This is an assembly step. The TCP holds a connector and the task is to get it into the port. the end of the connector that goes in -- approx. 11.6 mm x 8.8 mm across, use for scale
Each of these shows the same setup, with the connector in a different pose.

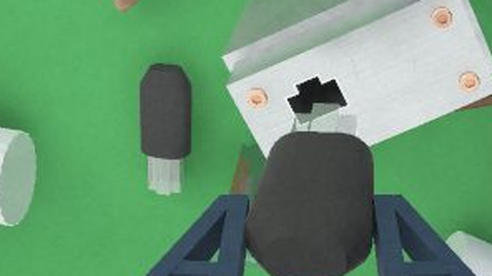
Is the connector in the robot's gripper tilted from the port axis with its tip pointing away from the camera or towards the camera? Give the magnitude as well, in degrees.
Away, 4°
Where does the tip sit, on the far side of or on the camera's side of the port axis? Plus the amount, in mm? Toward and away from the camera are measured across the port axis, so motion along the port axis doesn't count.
Camera's side, 6.4 mm
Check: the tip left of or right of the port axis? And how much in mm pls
Right, 2.2 mm
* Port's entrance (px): (317, 101)

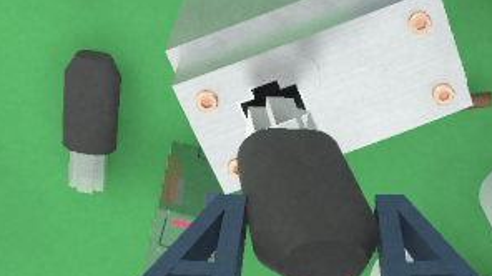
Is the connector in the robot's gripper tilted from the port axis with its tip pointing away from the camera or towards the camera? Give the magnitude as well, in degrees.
Away, 3°
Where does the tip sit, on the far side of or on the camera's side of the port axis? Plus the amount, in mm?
Camera's side, 2.1 mm
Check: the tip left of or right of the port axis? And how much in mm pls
Right, 0.4 mm
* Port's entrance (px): (274, 108)

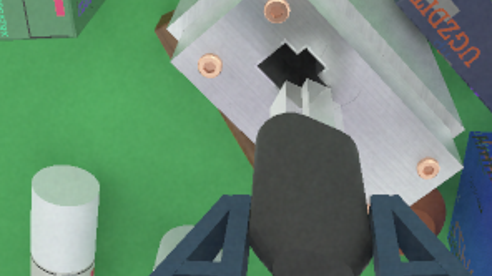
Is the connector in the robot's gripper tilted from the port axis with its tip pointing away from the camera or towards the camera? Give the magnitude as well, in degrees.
Towards, 1°
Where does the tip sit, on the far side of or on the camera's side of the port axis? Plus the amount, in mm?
Far side, 4.8 mm
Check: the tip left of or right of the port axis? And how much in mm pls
Right, 2.4 mm
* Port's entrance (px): (292, 76)

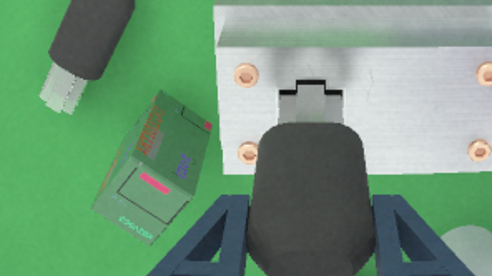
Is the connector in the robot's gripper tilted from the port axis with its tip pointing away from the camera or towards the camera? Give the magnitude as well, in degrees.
0°
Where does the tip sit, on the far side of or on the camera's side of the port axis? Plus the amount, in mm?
0.0 mm
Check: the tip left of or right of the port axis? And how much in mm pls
0.0 mm
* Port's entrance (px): (310, 106)

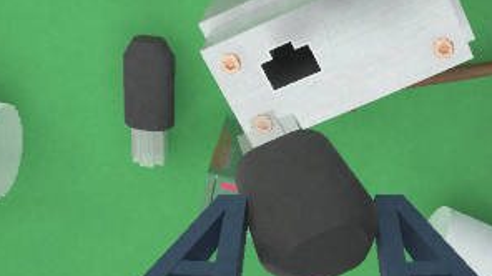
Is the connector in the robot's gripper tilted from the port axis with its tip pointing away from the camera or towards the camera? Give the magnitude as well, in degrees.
Away, 11°
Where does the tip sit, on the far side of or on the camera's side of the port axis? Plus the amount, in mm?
Far side, 2.6 mm
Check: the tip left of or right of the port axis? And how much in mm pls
Left, 1.4 mm
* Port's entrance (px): (290, 67)

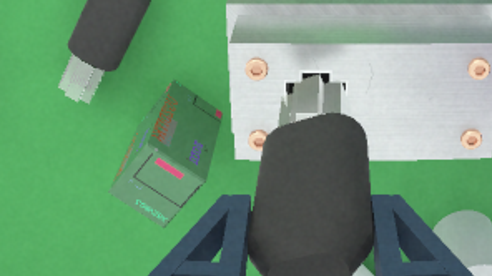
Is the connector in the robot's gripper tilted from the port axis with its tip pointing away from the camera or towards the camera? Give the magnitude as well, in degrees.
Towards, 2°
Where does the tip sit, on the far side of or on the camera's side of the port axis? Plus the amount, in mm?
Camera's side, 6.0 mm
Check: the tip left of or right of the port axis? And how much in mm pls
Right, 0.2 mm
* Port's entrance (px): (315, 97)

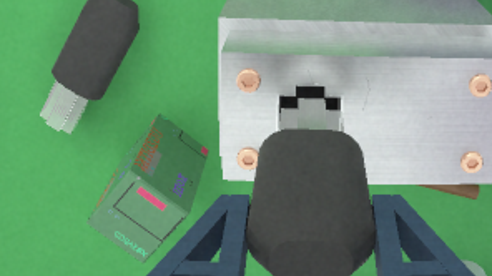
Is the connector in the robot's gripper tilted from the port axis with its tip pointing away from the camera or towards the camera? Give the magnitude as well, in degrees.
0°
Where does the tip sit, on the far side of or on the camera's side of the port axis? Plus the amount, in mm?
0.0 mm
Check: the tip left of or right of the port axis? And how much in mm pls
Right, 0.2 mm
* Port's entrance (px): (309, 113)

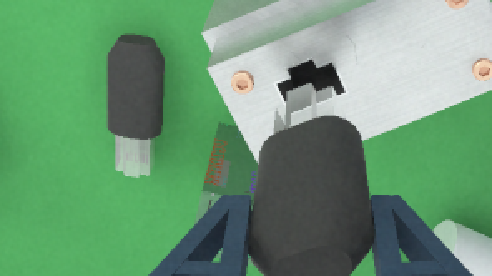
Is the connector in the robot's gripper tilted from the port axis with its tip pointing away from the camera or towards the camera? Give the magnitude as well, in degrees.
0°
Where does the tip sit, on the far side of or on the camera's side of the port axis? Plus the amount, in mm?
Camera's side, 0.1 mm
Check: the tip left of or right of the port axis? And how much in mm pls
Left, 0.1 mm
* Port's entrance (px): (311, 88)
